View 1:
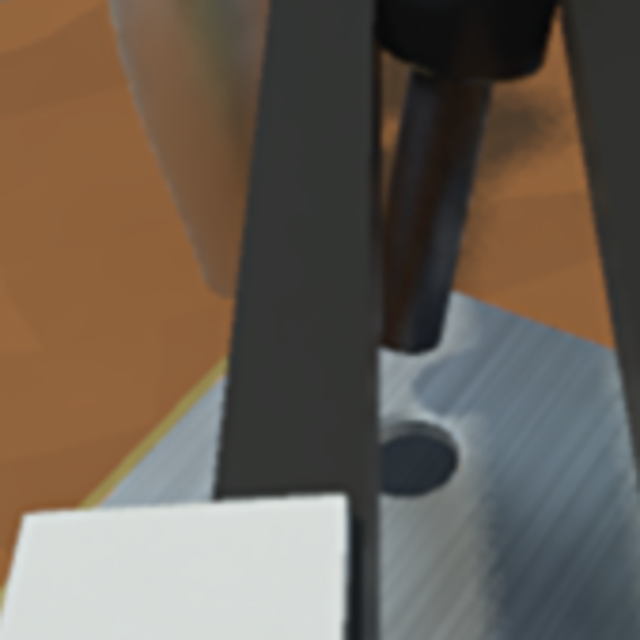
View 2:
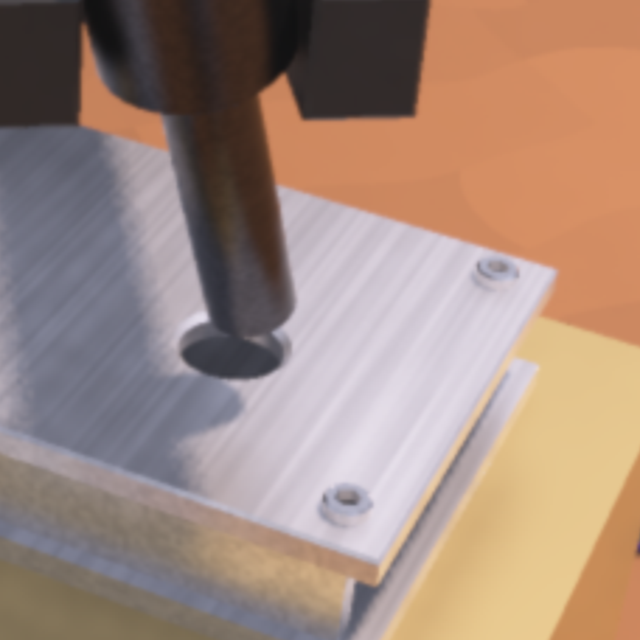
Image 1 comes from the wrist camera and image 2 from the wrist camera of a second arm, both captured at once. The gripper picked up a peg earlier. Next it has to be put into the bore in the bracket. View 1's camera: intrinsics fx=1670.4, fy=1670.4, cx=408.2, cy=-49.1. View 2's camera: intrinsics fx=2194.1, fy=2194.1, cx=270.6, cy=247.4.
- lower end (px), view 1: [401, 331]
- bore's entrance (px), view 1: [408, 453]
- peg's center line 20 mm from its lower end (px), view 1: [434, 165]
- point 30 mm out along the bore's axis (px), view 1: [381, 235]
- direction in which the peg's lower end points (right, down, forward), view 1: [-0.17, 0.93, 0.32]
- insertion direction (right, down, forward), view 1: [0.09, 0.86, 0.50]
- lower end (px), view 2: [251, 302]
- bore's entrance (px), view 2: [232, 344]
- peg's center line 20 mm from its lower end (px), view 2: [220, 157]
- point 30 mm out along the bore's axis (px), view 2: [258, 88]
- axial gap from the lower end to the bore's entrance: 10.4 mm
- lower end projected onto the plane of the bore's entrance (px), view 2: [241, 388]
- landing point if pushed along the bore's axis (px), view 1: [410, 401]

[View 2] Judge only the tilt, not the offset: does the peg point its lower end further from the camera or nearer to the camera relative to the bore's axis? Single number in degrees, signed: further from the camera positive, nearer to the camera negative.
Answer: 15

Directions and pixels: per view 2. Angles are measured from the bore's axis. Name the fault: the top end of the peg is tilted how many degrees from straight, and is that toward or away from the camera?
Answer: 15 degrees toward the camera

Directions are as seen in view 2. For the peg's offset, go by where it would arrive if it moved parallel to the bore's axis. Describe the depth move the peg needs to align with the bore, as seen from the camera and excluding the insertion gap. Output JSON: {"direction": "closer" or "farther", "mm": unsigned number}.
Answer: {"direction": "farther", "mm": 7.3}

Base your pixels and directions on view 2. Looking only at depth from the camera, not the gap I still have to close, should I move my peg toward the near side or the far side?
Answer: Toward the far side.

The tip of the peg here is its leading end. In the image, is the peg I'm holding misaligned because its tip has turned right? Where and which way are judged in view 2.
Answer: Yes

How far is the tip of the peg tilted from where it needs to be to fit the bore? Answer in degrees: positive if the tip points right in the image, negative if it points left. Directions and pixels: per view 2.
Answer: +12°

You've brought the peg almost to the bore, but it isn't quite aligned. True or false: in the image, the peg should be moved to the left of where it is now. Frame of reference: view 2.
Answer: True

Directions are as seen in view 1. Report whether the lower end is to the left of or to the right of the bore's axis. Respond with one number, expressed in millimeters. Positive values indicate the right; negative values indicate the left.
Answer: 0.8

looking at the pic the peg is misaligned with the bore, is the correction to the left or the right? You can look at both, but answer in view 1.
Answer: to the left
